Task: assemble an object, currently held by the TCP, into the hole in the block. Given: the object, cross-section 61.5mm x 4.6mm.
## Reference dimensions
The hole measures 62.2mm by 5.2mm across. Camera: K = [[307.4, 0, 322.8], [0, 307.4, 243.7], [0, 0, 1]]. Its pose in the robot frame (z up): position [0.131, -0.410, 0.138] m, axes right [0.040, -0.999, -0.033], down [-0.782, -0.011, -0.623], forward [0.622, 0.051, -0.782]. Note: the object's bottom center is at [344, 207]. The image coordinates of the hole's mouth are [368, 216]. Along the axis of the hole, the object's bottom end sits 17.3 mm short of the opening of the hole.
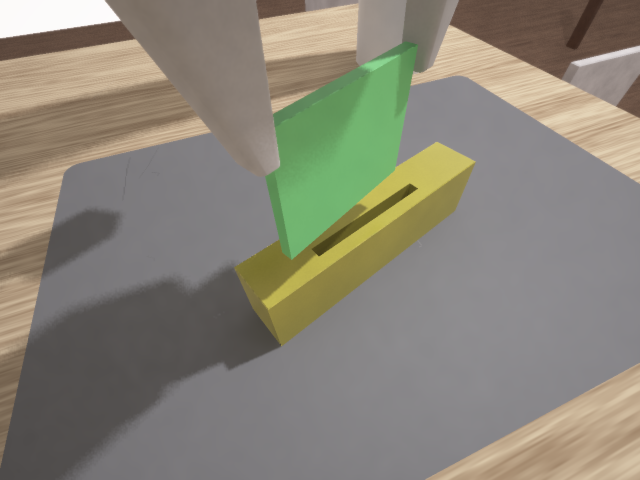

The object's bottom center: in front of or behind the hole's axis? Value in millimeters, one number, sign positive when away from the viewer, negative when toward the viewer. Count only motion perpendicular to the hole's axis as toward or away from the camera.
-13
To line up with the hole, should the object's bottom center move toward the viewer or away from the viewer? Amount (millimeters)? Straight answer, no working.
away, 13 mm
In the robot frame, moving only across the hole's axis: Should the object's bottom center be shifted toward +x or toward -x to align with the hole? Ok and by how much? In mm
+x, 12 mm
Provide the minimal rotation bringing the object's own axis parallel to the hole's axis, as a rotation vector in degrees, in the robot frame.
[0, 0, 0]
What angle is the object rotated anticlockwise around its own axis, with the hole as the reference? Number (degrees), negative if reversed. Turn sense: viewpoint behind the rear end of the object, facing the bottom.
8.3
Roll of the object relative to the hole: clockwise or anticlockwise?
anticlockwise
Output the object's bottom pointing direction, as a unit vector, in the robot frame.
[0.00, 0.00, -1.00]
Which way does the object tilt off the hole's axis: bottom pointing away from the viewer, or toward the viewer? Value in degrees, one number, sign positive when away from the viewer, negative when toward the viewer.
0.0
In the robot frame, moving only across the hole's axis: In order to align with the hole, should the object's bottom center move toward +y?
no
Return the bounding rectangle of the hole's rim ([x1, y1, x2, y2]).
[311, 183, 418, 256]
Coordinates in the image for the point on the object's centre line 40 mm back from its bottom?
[347, 106]
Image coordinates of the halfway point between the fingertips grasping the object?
[350, 107]
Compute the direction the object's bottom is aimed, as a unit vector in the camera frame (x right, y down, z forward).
[0.03, 0.62, 0.78]
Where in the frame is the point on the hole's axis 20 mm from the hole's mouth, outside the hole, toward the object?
[372, 181]
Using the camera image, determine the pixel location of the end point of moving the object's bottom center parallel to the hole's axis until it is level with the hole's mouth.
[343, 236]
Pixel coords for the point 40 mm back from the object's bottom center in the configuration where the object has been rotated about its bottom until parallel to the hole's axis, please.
[347, 106]
